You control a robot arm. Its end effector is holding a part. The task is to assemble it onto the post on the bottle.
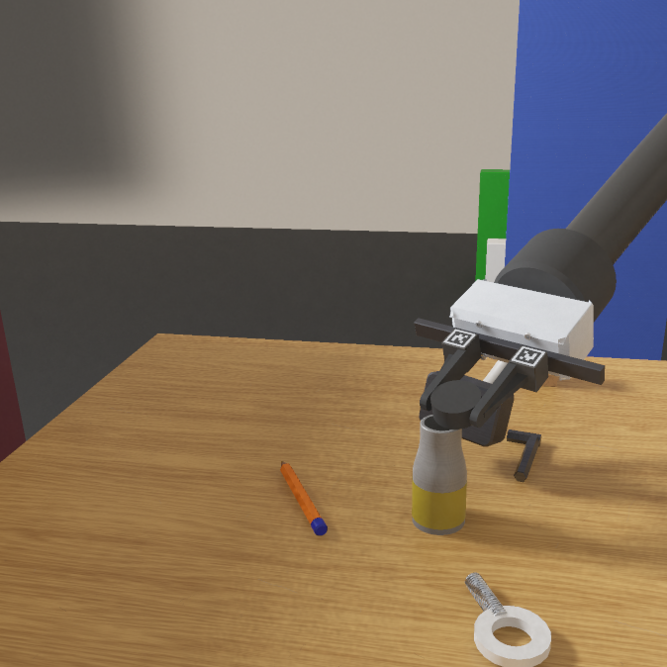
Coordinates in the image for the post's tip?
[441, 422]
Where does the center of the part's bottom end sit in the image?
[458, 412]
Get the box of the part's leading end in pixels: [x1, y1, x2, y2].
[433, 396, 482, 429]
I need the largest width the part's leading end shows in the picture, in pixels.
50 px
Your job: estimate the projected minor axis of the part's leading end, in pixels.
33 px
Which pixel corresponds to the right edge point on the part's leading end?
[483, 411]
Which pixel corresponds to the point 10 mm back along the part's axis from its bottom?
[456, 400]
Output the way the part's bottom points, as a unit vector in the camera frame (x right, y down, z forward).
[0.19, 0.80, 0.57]
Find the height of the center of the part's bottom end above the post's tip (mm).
4 mm
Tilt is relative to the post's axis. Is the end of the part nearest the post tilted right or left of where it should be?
right
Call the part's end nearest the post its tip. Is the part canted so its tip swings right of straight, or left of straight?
Right
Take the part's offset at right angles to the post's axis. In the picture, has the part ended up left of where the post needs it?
No
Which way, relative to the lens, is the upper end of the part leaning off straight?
Toward the lens
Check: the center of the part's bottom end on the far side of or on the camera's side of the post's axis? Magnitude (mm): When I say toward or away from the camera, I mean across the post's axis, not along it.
far side, 6 mm
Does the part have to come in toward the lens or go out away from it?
in
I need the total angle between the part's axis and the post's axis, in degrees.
17 degrees
